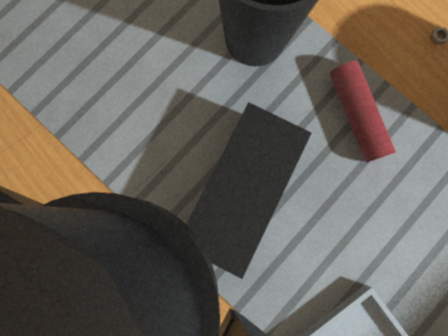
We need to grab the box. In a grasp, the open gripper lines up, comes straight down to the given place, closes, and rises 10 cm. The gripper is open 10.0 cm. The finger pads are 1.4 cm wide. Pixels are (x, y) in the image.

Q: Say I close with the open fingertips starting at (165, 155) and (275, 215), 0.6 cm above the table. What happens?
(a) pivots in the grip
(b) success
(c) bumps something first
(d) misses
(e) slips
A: b
